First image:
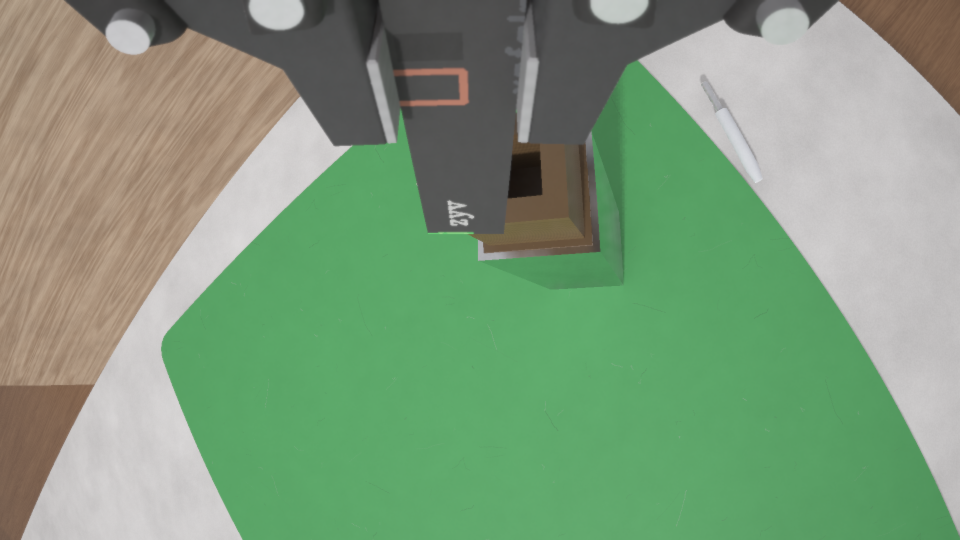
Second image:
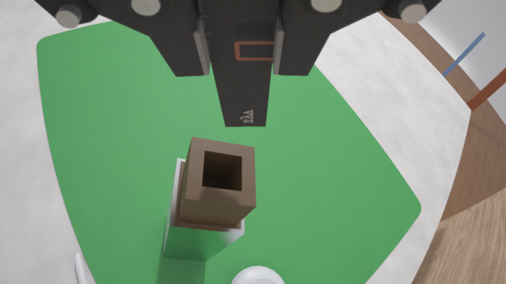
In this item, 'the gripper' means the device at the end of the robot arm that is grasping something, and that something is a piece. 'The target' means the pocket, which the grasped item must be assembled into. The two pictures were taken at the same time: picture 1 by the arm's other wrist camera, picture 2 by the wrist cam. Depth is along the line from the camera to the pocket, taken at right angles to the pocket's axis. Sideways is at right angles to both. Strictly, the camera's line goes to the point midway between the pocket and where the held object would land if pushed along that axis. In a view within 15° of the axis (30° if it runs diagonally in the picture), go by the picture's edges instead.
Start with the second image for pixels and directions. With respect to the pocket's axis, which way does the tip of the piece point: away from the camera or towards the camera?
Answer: Away
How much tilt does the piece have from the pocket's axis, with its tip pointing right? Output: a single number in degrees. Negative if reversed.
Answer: 13
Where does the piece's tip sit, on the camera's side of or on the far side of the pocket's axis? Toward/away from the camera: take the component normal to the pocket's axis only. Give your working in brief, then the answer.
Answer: The second image: tip at (245, 109), pocket at (222, 170)
The first image: tip at (466, 201), pocket at (508, 166)
Let g be the gap along the axis, d the offset away from the second image's camera, and s the offset to the right in the second image
s ≈ -3.1 mm
In the second image it looks 23.5 mm out along the axis: 0.5 g + 0.87 d + 0.02 s = 23.5
In the first image it looks 0.6 mm out along the axis: 0.41 g - 0.46 d + 0.79 s = 0.6
Solving: g = 23.0 mm, d = 13.9 mm
Final answer: Far side
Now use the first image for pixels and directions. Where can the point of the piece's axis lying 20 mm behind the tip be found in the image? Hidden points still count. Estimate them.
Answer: (463, 143)
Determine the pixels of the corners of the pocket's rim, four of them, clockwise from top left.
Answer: (476, 140), (539, 131), (542, 195), (477, 202)
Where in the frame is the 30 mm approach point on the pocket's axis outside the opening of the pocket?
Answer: (463, 118)
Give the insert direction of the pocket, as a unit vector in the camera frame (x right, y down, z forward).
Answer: [0.33, 0.12, 0.94]
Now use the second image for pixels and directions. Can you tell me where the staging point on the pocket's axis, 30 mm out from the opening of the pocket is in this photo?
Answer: (246, 128)
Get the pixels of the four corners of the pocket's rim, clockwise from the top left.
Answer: (204, 150), (241, 156), (242, 191), (201, 186)
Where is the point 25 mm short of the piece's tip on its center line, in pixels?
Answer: (243, 70)
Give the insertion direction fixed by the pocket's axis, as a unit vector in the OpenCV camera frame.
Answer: [-0.33, 0.52, 0.78]
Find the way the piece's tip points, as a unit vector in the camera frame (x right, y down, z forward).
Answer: [0.00, 0.35, 0.94]
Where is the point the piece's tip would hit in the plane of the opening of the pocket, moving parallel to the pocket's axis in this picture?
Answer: (229, 142)
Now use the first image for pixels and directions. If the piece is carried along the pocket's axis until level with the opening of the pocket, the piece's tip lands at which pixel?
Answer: (500, 224)
